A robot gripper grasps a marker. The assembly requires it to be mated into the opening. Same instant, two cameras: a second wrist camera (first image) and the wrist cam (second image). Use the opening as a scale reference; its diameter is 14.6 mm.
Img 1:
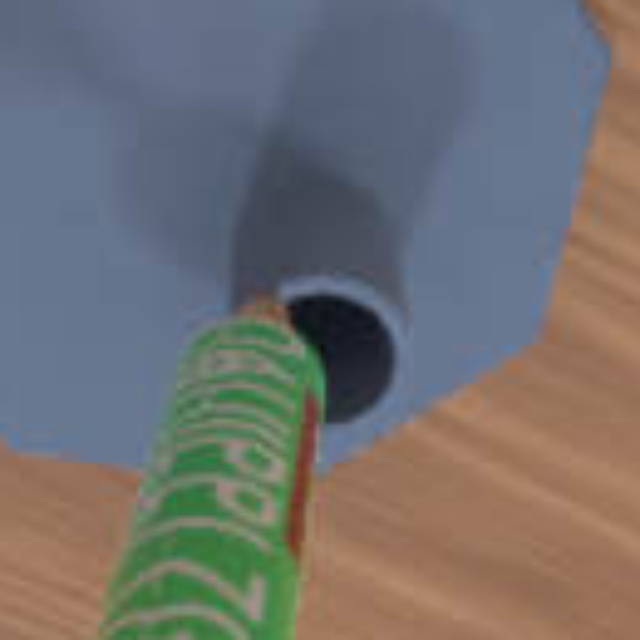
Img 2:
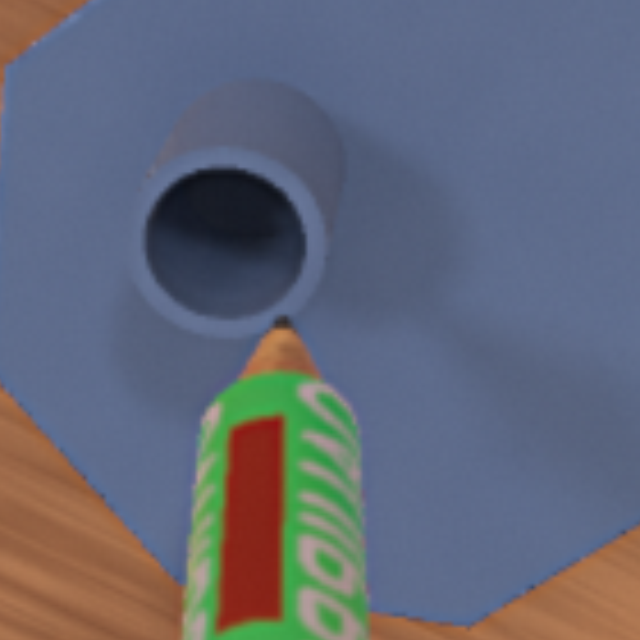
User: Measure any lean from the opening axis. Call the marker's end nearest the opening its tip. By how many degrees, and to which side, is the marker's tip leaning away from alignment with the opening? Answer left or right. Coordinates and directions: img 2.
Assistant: 6.1 degrees, left
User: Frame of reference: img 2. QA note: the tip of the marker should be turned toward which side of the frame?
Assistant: Right
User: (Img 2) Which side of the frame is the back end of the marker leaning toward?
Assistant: Right
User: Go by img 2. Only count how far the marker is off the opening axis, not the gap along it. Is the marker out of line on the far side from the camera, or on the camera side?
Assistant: On the far side from the camera, 5 mm.
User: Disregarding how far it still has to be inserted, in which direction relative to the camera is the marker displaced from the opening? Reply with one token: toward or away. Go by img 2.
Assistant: away
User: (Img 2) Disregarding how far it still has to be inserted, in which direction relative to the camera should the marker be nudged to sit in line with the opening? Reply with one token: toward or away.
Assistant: toward
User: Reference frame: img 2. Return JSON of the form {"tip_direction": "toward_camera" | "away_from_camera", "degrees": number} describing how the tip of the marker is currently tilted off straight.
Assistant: {"tip_direction": "toward_camera", "degrees": 3.2}
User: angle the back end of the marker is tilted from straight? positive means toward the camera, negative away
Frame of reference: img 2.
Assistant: -3.2°
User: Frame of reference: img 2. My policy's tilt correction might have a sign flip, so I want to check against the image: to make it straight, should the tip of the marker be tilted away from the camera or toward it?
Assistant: The tip should be tilted away from the camera.
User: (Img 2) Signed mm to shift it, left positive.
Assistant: 7 mm
